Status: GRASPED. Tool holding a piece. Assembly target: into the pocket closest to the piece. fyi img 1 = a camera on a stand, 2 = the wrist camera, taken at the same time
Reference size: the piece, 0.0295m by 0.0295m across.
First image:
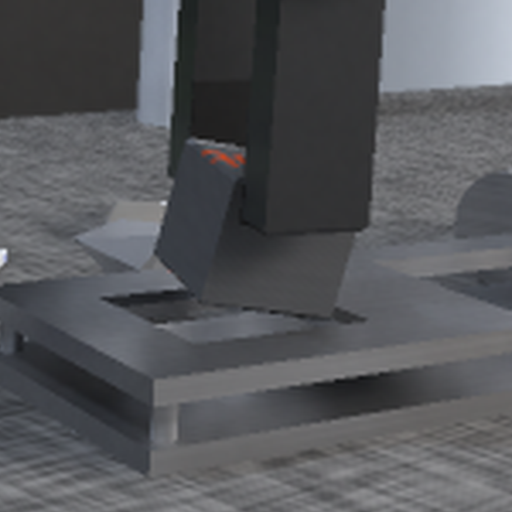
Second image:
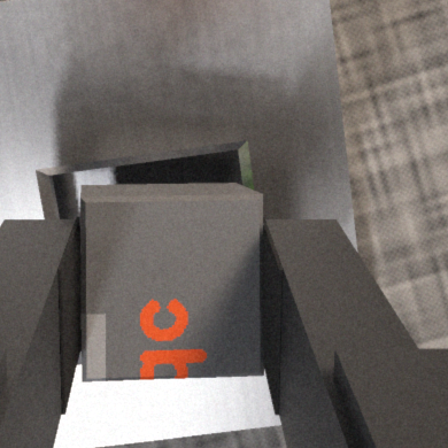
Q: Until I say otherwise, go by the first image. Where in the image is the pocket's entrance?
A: [234, 309]
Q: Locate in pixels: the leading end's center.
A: [240, 288]
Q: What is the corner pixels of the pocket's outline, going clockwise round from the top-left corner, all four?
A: [112, 298], [264, 282], [357, 319], [199, 340]
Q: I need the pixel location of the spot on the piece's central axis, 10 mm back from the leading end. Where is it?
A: [253, 242]
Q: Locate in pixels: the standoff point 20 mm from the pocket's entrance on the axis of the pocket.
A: [239, 214]
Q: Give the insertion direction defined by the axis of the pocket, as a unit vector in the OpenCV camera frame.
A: [-0.06, 1.00, 0.02]
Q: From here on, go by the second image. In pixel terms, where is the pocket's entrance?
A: [156, 256]
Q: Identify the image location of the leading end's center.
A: [159, 260]
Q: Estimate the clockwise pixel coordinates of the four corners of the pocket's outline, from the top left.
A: [47, 178], [238, 151], [263, 333], [78, 355]
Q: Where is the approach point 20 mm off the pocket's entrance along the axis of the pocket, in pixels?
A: [151, 296]
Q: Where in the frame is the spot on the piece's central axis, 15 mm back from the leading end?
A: [167, 275]
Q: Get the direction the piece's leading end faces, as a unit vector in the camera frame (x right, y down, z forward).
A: [-0.10, 0.00, 1.00]
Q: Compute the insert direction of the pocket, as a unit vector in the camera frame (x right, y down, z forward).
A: [0.03, -0.19, 0.98]
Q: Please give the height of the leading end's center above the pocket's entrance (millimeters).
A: 4 mm
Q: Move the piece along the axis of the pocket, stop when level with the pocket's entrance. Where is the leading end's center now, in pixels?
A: [160, 252]
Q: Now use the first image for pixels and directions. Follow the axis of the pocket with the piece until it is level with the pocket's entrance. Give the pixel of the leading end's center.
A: [238, 309]
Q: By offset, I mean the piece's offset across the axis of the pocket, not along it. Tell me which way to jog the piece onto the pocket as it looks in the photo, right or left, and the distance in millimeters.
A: Left, 1 millimeter
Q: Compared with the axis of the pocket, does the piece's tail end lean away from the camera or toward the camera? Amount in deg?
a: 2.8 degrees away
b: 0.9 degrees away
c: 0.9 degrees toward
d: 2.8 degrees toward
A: d
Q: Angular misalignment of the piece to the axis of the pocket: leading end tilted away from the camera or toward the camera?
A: Away
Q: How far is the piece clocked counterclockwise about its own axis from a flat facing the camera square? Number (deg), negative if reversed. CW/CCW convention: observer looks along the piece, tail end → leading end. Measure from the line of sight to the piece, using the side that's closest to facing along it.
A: +26.0
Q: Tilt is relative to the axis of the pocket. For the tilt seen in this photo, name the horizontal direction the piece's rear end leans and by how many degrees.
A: Right, 12.7°
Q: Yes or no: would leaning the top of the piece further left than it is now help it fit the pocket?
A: yes
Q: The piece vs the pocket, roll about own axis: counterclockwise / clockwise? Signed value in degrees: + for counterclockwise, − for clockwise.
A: -8.4
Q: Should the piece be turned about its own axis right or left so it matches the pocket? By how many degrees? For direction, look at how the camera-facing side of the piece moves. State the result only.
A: Right, 8.4 degrees
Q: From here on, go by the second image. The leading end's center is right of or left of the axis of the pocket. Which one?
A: Right
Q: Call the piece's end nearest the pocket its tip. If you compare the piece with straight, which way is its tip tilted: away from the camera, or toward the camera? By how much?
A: Away from the camera, 11.5 degrees
